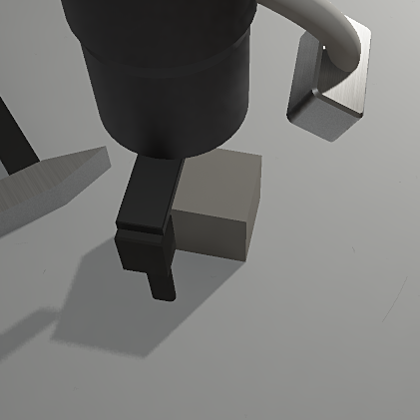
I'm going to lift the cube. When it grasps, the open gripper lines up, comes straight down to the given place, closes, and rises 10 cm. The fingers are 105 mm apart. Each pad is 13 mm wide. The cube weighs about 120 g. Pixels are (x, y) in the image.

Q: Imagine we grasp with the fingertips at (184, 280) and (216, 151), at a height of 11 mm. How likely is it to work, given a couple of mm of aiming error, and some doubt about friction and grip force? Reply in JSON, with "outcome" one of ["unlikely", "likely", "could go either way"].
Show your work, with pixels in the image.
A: Way in: clear.
The fingers overlap it by 40 mm from their tips.
Width at the pads: 50 mm
Once gripped, the pads press on it head-on.
Weight: about 120 g
Center of mass: (215, 203), 10 mm horizontally from the middle of where it's gripped
The pads can hold that.
Answer: {"outcome": "likely"}
